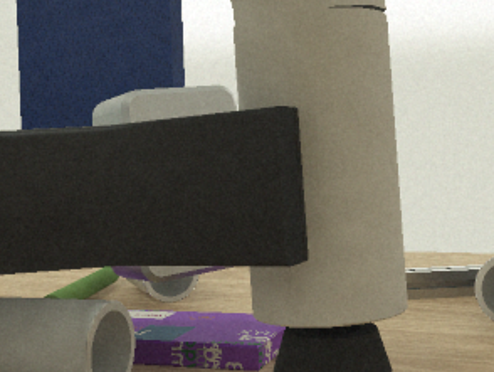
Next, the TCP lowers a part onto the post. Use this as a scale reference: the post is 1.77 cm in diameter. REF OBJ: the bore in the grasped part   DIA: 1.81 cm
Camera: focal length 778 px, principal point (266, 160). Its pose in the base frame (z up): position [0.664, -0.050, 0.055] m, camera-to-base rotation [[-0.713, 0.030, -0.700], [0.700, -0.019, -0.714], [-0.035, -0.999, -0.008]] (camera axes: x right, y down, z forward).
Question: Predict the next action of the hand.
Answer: Tilt the part's top 2 degrees to the right, pivoting on its bottom. Shift the part 2.6 mm away from the viewer. Then push it straight on.
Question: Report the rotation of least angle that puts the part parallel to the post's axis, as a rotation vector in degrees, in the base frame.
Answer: [-2, -1, 0]
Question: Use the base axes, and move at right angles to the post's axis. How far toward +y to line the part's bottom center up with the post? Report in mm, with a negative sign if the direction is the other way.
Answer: -1.7
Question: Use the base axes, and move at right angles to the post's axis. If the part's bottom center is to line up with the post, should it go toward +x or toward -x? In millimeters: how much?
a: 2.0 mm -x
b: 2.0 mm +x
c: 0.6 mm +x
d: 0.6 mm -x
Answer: a
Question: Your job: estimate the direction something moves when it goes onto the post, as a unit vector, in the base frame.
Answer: [0.00, 0.00, -1.00]
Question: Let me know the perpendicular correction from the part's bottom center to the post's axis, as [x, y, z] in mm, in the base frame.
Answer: [-2.0, -1.7, 0.0]
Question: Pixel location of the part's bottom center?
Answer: (329, 311)
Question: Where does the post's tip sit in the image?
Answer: (330, 327)
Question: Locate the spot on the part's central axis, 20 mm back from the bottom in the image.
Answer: (320, 174)
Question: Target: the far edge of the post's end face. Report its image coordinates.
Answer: (330, 318)
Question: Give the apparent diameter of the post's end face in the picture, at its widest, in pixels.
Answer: 92
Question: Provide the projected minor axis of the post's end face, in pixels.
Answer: 21
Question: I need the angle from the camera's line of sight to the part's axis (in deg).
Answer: 79
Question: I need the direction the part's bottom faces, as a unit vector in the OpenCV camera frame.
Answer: [0.07, 1.00, -0.01]
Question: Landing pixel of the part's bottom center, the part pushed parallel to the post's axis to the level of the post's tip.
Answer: (330, 331)
